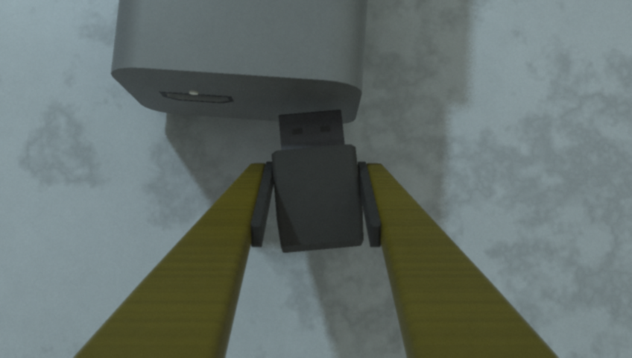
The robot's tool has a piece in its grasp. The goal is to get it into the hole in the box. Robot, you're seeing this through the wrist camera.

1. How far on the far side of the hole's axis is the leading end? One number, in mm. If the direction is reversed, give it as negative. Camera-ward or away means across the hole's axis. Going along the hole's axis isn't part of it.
-7.2
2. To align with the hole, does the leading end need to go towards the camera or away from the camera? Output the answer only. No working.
Away
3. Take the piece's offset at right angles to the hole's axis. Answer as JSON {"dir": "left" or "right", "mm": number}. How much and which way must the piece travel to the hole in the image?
{"dir": "left", "mm": 25.7}
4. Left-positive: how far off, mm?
-25.7 mm
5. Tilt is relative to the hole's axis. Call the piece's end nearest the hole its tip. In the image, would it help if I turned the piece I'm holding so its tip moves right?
Yes
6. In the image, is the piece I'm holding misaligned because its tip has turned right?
No
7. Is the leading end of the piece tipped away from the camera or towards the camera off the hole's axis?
Away
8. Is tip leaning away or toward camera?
away
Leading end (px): (309, 115)
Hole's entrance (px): (197, 97)
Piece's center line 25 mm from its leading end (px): (320, 224)
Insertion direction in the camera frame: [0.07, -0.99, 0.14]
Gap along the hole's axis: 3.3 mm
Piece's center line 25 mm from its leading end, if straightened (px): (301, 225)
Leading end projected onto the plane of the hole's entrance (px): (310, 100)
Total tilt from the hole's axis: 11°
